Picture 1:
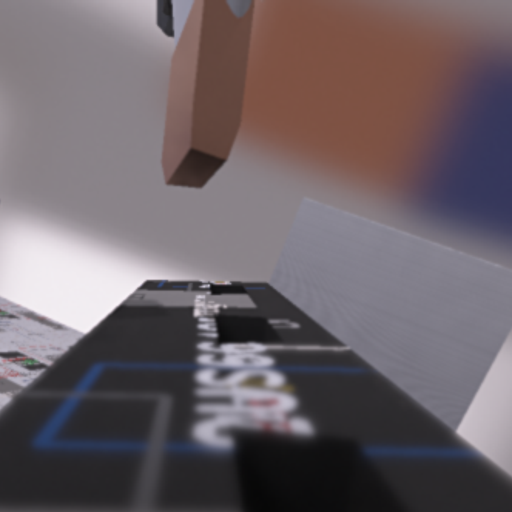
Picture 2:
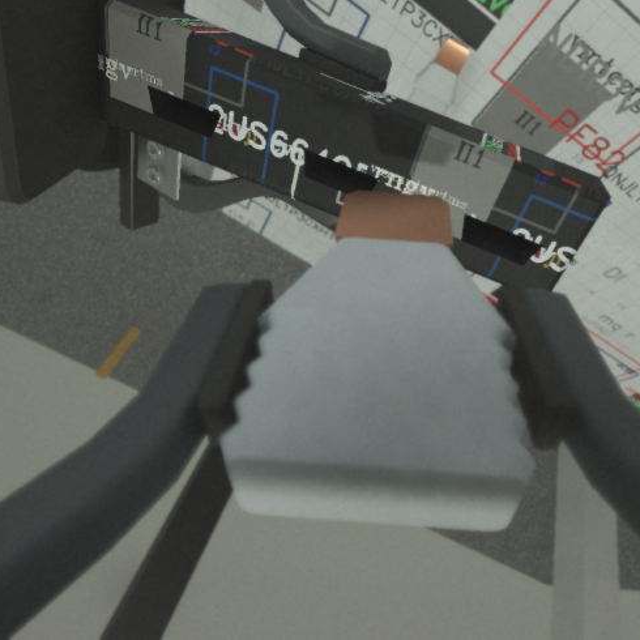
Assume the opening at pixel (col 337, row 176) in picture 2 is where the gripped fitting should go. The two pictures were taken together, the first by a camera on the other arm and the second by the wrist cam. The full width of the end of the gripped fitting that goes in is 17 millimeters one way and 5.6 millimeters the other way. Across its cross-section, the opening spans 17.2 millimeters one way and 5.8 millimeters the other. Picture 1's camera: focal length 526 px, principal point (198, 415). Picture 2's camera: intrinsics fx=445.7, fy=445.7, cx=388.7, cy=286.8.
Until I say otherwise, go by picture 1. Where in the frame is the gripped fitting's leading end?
(195, 171)
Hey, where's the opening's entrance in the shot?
(244, 327)
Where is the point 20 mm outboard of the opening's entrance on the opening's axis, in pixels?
(256, 95)
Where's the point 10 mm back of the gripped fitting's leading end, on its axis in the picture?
(204, 81)
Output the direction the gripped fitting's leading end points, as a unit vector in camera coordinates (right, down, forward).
[-0.11, 0.99, 0.11]
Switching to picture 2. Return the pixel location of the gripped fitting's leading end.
(396, 204)
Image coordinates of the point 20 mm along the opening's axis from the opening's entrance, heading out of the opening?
(299, 207)
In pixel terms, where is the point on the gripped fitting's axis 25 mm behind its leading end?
(389, 296)
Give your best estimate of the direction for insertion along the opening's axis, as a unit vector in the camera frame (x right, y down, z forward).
[0.24, -0.47, 0.85]
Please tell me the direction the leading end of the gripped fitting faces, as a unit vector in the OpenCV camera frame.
[0.05, -0.62, 0.78]
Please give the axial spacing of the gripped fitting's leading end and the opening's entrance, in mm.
15.4 mm
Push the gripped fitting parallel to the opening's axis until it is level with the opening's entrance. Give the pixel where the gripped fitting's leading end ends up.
(413, 180)
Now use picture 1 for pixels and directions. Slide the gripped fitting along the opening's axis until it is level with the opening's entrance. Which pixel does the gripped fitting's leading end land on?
(193, 305)
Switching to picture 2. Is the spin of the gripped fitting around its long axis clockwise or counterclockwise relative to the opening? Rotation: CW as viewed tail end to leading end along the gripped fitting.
counterclockwise
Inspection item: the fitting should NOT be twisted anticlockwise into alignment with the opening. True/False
True
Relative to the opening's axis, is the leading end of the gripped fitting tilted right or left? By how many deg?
left, 11°
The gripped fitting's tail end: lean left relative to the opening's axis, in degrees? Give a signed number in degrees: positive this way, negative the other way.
-11
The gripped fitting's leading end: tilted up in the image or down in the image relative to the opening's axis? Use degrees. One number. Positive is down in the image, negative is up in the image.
-9
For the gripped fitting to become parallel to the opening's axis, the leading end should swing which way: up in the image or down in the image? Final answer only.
down
